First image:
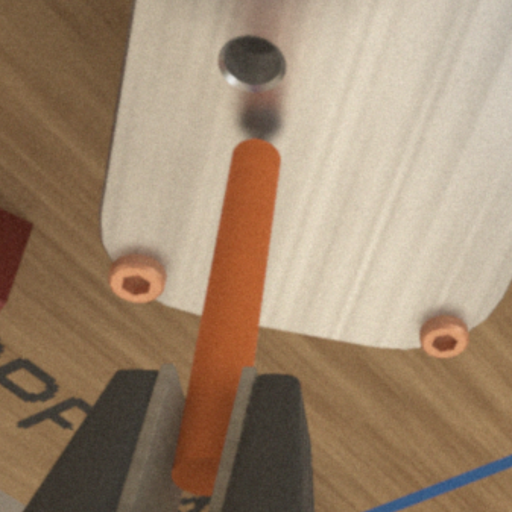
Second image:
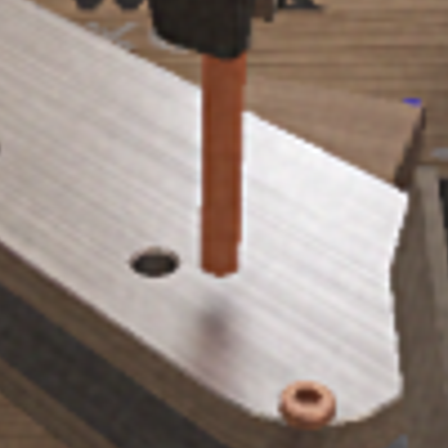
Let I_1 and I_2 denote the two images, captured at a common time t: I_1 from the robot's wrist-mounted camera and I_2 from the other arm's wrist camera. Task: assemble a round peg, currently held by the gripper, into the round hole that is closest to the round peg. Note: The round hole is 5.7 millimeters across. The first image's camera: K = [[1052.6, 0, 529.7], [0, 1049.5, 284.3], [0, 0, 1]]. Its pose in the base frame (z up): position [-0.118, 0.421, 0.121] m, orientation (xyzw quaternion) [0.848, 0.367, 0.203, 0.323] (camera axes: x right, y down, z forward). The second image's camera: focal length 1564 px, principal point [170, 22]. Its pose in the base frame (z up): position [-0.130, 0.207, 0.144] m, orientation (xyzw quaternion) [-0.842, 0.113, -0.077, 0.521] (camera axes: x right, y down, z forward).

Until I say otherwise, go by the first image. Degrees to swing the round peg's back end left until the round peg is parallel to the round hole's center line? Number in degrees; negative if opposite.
-1

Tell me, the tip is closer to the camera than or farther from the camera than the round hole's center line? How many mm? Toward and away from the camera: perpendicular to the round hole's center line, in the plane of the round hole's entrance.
9 mm farther

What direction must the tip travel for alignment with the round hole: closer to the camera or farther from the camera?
closer
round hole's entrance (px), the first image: [252, 64]
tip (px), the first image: [256, 158]
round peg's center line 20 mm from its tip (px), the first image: [235, 289]
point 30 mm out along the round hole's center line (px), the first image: [222, 263]
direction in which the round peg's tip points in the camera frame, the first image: [-0.09, -0.70, 0.71]
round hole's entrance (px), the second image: [154, 262]
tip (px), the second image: [219, 264]
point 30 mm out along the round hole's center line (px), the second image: [156, 56]
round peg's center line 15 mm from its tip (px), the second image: [222, 164]
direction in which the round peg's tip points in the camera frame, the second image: [0.00, 0.89, 0.46]
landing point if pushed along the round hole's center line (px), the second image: [219, 285]
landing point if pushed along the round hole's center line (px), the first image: [258, 140]

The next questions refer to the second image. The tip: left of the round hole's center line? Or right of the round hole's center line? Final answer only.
right
